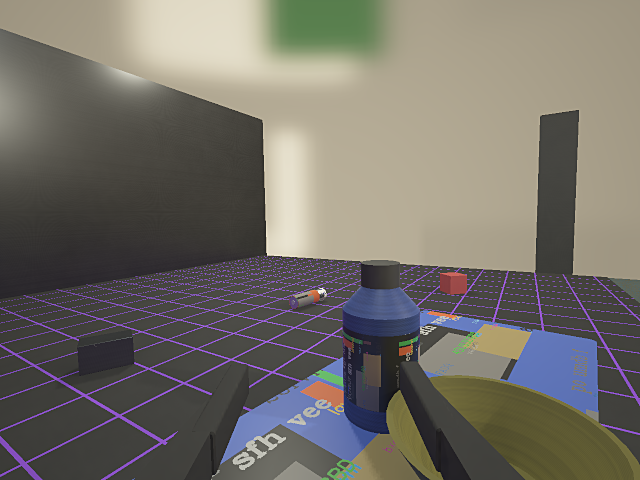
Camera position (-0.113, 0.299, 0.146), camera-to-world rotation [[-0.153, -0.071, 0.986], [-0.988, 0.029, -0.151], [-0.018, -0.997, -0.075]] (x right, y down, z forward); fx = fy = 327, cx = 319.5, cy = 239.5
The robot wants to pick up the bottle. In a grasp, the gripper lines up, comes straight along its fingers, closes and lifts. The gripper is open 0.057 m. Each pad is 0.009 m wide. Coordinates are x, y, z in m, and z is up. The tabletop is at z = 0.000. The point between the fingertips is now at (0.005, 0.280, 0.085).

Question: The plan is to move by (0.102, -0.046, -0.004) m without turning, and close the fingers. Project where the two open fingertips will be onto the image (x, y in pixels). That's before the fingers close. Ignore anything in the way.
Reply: (325, 307) and (405, 305)

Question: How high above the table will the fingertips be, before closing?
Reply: 0.082 m

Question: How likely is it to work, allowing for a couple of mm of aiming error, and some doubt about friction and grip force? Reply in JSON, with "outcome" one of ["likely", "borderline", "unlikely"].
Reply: {"outcome": "unlikely"}

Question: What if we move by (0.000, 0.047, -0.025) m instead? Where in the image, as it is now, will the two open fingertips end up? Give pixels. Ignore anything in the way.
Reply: (119, 456) and (276, 454)

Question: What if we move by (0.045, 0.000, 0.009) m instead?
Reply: (253, 318) and (365, 317)

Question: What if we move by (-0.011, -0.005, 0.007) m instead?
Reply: (262, 373) and (426, 370)

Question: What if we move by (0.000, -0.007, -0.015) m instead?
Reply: (268, 414) and (416, 412)

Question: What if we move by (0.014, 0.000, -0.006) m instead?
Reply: (251, 375) and (386, 373)

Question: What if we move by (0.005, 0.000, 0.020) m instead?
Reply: (248, 323) and (394, 321)

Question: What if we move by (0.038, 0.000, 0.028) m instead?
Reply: (251, 284) and (369, 282)

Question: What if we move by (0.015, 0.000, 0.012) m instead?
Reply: (250, 334) and (385, 332)
